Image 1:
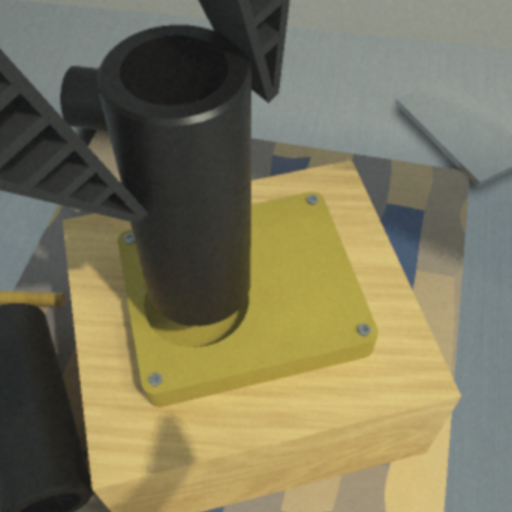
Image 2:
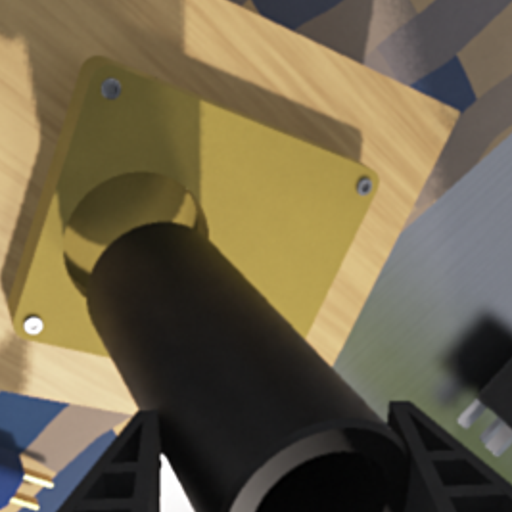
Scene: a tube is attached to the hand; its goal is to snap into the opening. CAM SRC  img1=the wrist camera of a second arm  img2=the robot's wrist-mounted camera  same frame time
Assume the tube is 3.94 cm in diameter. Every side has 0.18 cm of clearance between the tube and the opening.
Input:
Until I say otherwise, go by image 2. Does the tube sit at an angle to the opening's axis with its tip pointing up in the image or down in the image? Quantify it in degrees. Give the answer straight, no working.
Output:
Up, 0.4°
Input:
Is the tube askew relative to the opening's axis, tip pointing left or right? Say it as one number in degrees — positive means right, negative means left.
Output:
-1.8
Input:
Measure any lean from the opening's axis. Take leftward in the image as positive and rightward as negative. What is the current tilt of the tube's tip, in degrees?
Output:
1.8°
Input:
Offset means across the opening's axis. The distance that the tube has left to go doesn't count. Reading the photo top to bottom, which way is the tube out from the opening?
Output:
Toward the bottom
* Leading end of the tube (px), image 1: x=198, y=281
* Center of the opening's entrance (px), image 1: x=196, y=300
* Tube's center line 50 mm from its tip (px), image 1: x=188, y=193
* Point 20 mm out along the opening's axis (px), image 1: x=191, y=273
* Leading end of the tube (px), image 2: x=158, y=292
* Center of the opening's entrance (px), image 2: x=138, y=246
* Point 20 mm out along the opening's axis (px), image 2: x=156, y=273
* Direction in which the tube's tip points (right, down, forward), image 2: [-0.37, -0.52, 0.77]
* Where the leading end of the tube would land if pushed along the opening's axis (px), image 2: x=139, y=263
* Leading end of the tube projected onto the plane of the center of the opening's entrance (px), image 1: x=203, y=308
